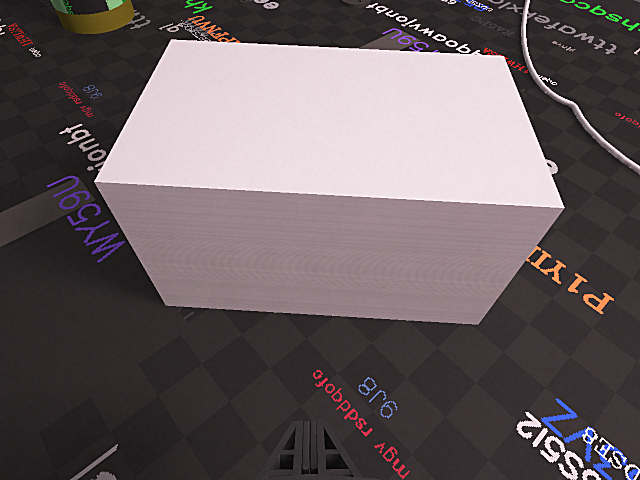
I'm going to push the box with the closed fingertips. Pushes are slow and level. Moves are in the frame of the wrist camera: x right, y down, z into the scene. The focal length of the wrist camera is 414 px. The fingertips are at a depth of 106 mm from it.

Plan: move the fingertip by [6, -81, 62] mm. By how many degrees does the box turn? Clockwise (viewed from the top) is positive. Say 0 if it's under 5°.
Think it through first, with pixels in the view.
The push goes from [309, 443] to [328, 168].
In the view, it goes mostly up.
The center of mass is at [328, 185]. Projected to the push's height, it's at [329, 162].
The push's line passes through the center of mass.
Pushing up, through the center of mass, slides it with almost no turn.
Answer: 0
